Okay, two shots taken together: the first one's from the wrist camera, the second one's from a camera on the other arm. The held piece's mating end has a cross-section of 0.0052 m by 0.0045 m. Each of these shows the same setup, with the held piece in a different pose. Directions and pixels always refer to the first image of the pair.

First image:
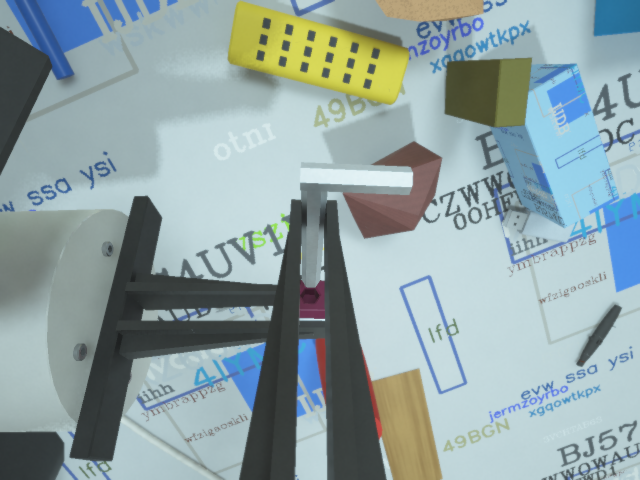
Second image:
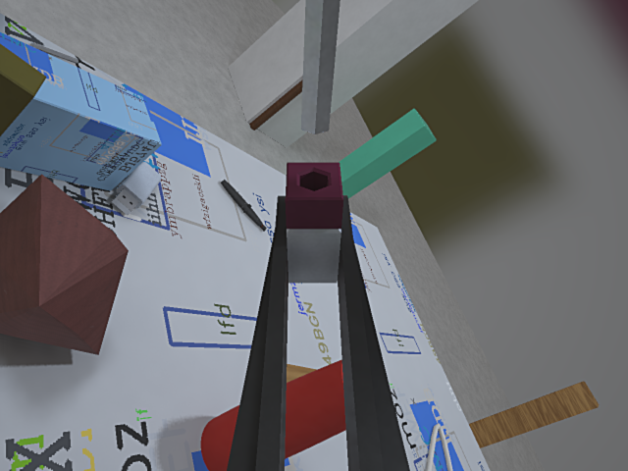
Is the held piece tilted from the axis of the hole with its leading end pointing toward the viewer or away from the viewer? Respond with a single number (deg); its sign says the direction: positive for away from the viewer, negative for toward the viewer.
+2
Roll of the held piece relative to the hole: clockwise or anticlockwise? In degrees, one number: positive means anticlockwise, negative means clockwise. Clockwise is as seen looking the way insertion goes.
-2

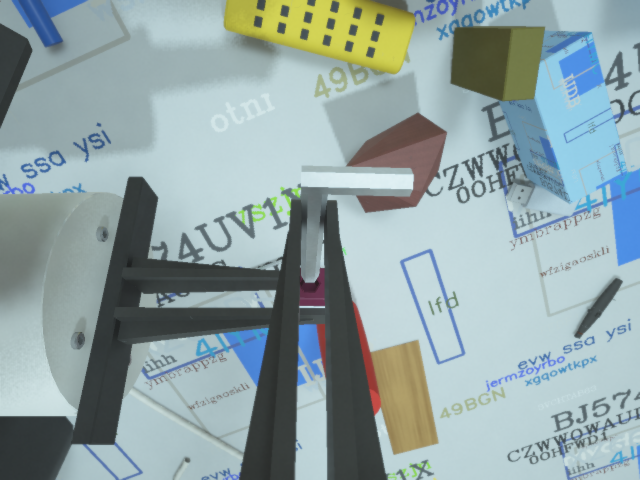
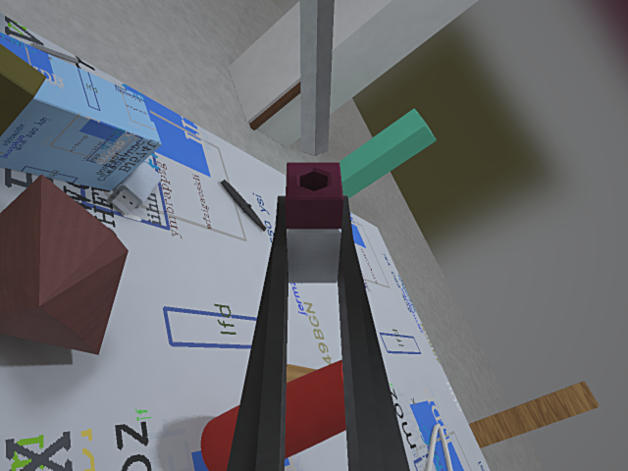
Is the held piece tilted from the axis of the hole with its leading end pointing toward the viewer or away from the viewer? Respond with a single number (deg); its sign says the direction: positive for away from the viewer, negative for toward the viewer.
0
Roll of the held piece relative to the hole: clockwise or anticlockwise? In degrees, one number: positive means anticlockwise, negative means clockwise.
0

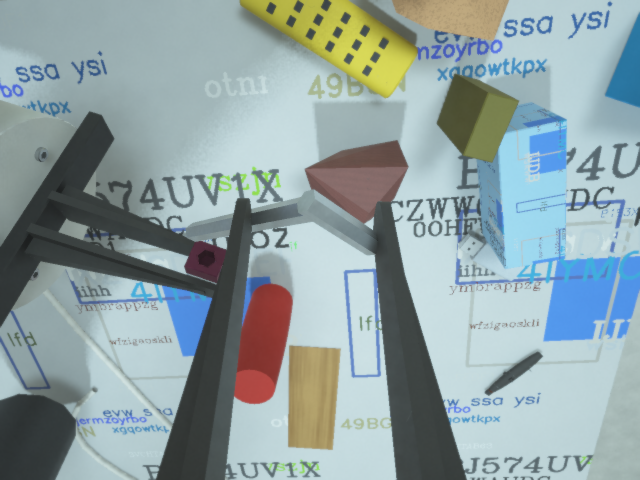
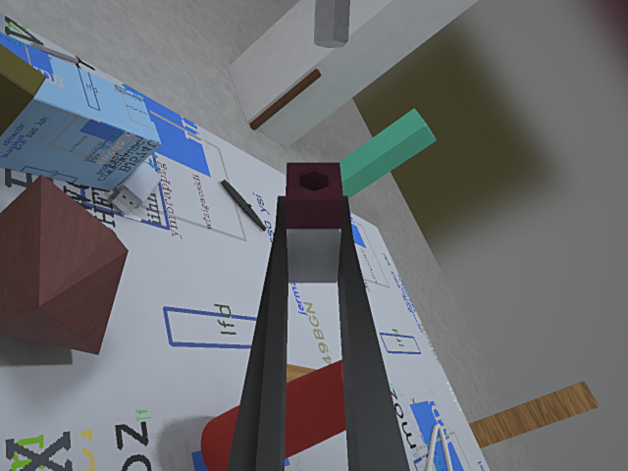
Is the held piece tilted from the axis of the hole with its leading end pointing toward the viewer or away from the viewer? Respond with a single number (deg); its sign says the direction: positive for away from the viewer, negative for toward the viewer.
+22
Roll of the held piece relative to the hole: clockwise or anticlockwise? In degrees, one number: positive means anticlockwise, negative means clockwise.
+4

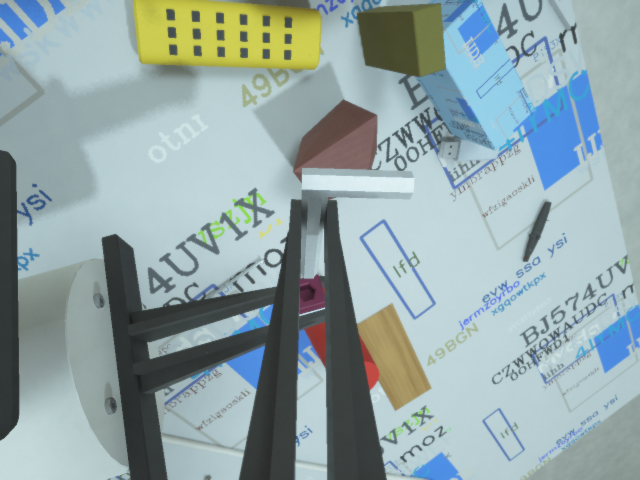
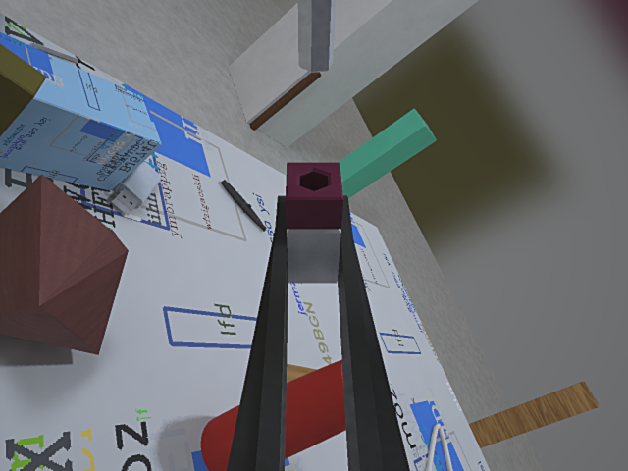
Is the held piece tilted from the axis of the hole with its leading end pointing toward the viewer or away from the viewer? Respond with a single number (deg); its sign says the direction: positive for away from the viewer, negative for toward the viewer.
0
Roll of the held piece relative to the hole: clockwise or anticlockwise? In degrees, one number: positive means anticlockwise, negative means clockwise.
-17

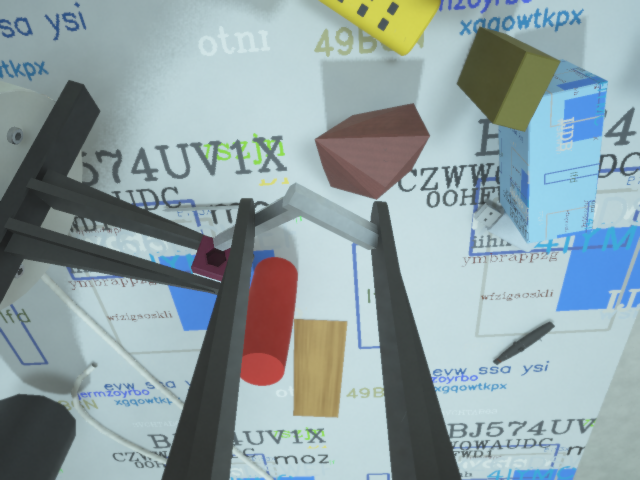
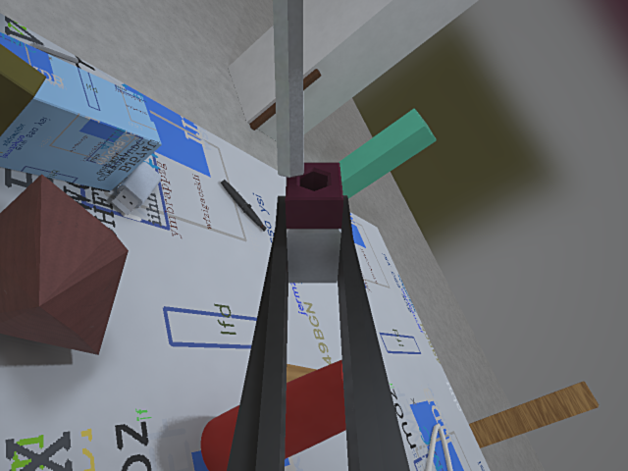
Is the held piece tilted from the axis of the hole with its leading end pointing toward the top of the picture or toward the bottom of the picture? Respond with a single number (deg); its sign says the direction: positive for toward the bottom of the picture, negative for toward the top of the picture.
-5
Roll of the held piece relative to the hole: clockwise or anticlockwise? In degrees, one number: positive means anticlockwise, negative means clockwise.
-1

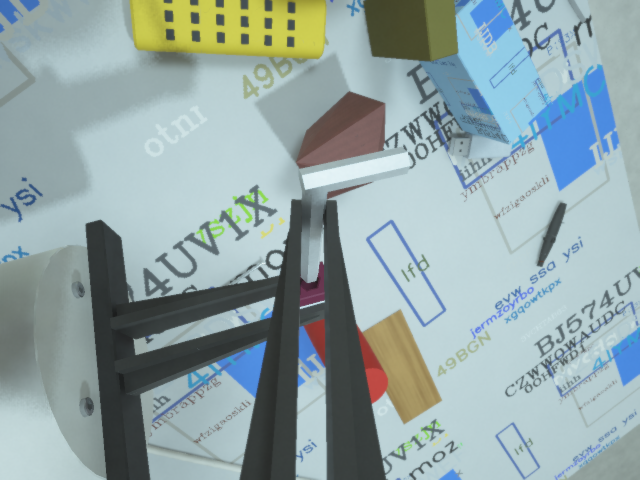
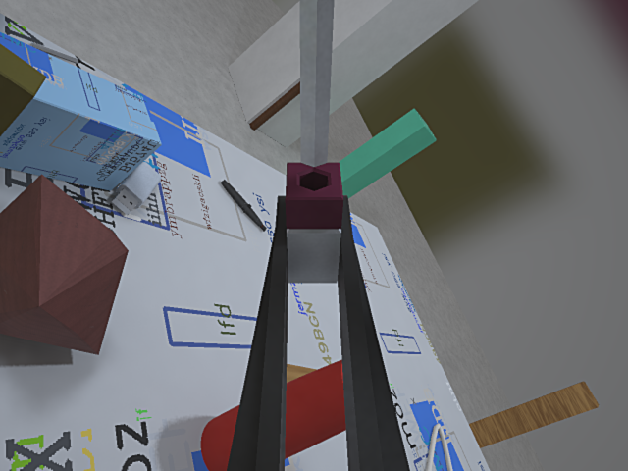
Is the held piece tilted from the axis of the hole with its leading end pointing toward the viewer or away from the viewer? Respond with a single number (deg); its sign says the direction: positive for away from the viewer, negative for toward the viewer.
0
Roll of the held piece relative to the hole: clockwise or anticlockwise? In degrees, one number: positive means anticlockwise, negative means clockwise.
0
